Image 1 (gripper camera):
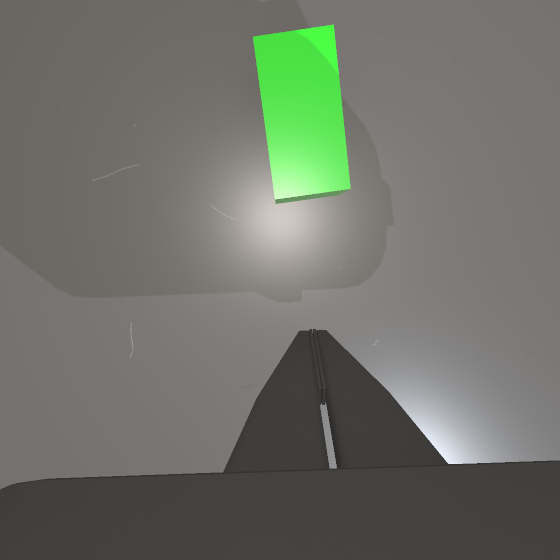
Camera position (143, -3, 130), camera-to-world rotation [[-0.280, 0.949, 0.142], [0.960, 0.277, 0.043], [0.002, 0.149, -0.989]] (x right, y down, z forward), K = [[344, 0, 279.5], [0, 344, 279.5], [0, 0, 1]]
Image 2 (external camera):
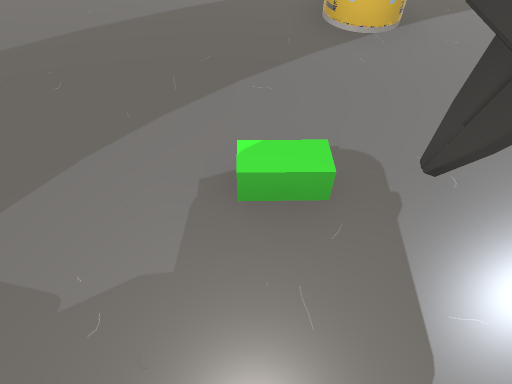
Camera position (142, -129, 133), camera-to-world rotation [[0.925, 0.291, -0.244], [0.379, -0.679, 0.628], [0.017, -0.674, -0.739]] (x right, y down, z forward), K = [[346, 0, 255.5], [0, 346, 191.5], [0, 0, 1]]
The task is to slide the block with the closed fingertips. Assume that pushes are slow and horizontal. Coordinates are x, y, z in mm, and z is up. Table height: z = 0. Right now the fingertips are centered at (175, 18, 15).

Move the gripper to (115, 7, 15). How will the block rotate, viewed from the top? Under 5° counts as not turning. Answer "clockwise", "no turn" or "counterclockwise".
counterclockwise

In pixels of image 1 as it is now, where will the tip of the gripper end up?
(334, 151)

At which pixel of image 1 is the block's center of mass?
(301, 125)
